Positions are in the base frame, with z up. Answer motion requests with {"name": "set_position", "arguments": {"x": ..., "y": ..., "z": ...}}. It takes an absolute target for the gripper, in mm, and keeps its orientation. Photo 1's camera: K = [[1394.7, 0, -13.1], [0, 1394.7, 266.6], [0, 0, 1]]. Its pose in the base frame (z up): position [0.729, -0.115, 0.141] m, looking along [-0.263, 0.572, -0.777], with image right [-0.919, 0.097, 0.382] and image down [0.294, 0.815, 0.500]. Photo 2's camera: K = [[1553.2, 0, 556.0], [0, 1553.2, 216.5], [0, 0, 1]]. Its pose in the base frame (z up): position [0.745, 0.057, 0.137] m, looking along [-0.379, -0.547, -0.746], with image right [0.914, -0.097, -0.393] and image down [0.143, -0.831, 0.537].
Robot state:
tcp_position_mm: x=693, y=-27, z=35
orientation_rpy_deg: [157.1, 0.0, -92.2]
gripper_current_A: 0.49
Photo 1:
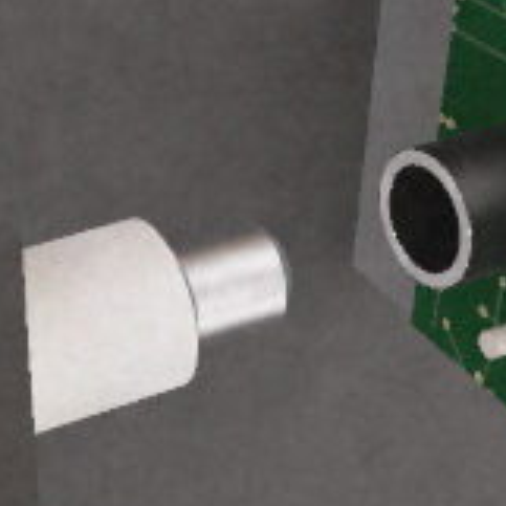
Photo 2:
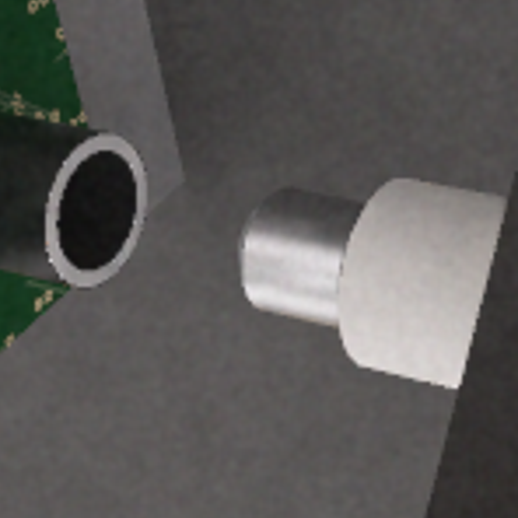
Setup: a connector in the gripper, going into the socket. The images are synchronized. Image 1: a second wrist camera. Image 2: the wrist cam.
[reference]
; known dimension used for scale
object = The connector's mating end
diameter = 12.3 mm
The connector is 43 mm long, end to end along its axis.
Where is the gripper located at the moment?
x=693, y=-27, z=35
